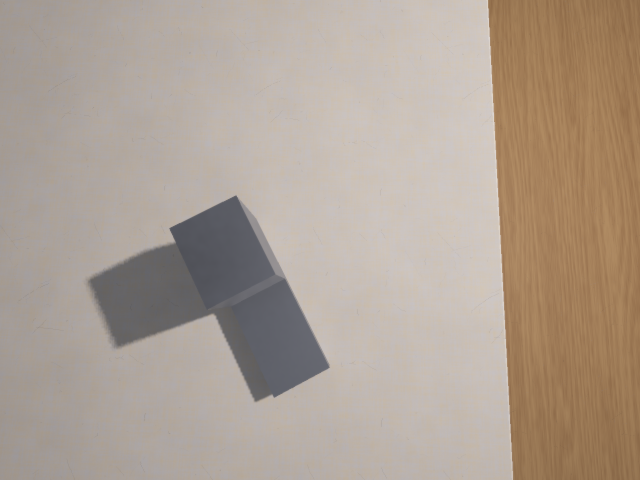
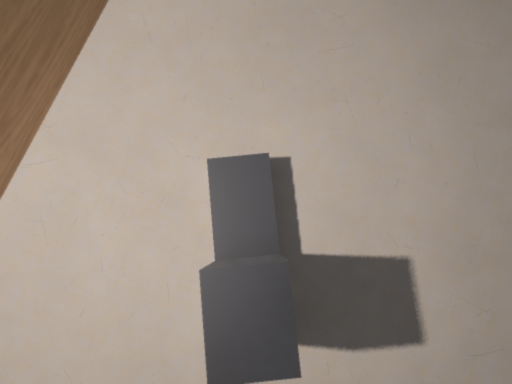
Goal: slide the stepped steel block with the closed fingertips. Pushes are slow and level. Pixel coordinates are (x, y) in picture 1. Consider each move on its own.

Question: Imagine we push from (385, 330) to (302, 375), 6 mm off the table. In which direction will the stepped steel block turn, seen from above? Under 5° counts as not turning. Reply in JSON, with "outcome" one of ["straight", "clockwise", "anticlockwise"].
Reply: {"outcome": "clockwise"}

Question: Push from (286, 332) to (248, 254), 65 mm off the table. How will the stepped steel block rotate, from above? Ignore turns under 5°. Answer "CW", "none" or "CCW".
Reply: CCW

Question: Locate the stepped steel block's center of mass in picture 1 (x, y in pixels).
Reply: (245, 274)

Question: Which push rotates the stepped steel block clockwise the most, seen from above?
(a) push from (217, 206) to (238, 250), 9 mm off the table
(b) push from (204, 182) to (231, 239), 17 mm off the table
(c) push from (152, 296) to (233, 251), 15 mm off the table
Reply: (c)

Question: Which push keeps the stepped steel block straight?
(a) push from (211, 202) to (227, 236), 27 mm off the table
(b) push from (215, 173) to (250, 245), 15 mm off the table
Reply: (a)

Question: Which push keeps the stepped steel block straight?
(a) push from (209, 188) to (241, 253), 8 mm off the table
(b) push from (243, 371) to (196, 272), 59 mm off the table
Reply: (a)
